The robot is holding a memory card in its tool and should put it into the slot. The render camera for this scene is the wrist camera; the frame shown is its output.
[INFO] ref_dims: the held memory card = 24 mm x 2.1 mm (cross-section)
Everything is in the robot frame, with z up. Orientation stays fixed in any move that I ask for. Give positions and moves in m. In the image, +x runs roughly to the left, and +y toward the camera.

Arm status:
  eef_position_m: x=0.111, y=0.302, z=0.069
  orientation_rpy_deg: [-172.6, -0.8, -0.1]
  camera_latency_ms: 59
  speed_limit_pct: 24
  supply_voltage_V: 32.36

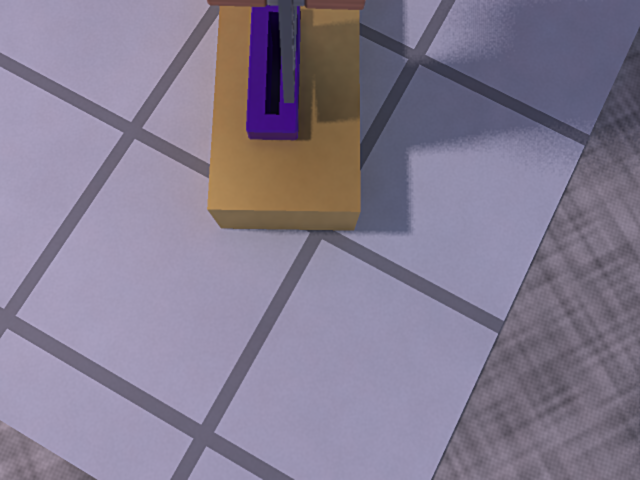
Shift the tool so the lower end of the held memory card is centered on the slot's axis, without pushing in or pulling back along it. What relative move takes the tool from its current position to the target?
x=0.004, y=0.000, z=0.000
